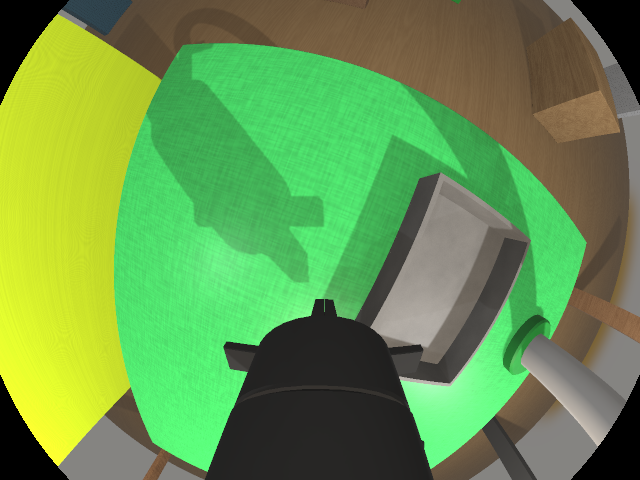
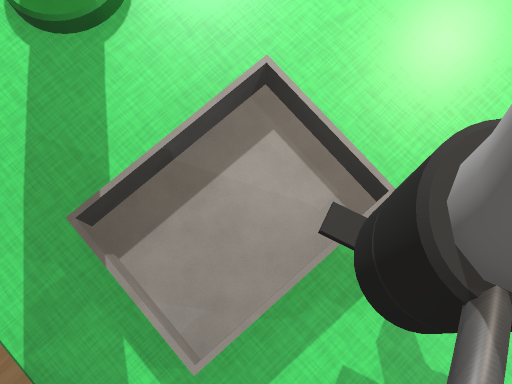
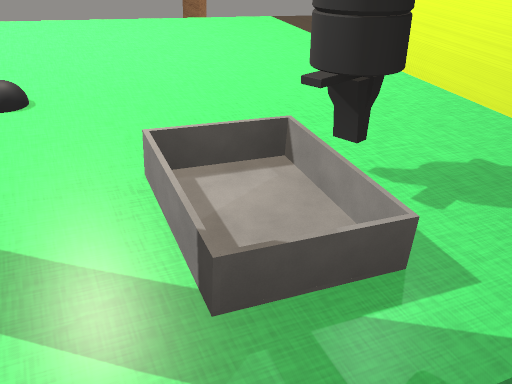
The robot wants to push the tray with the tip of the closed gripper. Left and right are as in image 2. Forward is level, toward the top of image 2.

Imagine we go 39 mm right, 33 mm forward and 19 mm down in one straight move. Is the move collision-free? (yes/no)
yes
